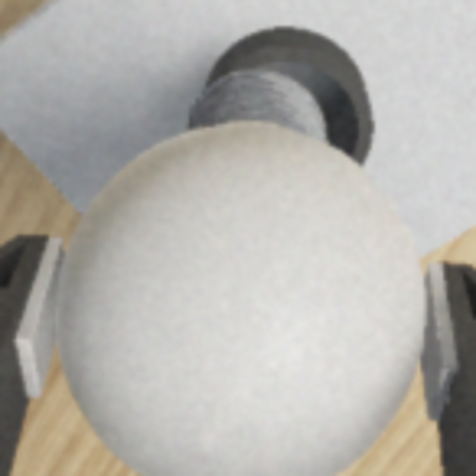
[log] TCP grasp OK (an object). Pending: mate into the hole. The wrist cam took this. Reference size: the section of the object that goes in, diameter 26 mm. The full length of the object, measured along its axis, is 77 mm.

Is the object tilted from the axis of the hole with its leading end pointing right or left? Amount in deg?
0.0 degrees
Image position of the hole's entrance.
(285, 131)
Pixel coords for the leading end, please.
(256, 130)
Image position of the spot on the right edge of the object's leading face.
(319, 133)
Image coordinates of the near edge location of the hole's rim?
(288, 61)
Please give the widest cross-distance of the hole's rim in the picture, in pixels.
146 px
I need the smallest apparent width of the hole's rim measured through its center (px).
134 px
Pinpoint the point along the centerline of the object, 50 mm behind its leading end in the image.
(244, 283)
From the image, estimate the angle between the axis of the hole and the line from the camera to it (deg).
23.5 degrees
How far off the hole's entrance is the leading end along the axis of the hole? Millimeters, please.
1 mm
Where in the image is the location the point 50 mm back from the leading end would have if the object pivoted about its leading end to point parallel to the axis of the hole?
(244, 283)
